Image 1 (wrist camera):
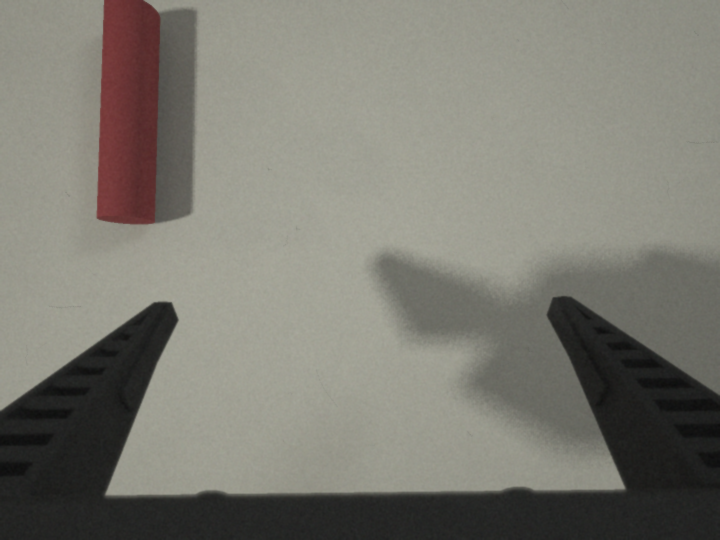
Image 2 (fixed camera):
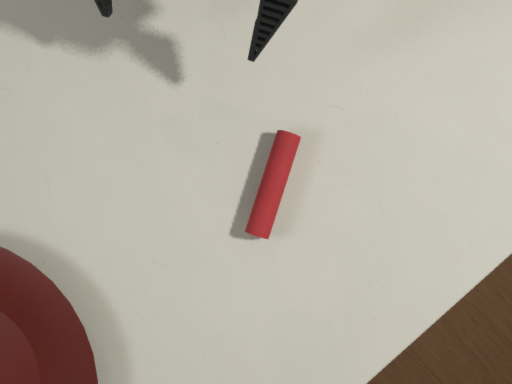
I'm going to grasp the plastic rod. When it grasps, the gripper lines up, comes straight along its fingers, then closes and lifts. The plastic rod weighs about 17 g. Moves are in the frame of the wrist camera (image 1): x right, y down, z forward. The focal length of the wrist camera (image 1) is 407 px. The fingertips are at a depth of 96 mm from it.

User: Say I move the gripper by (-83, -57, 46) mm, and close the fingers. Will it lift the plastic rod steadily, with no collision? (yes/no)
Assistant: yes

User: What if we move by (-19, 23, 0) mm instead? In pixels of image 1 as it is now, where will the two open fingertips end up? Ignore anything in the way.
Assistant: (95, 407) and (467, 402)

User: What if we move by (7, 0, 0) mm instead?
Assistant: (204, 310) and (577, 305)

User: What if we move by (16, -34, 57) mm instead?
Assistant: (286, 205) and (520, 202)

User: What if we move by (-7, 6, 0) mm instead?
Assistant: (148, 335) and (521, 330)

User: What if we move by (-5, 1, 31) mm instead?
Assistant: (204, 305) and (486, 301)

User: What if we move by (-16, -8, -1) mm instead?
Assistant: (103, 275) and (480, 270)

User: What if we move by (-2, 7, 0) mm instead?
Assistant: (169, 339) and (542, 334)
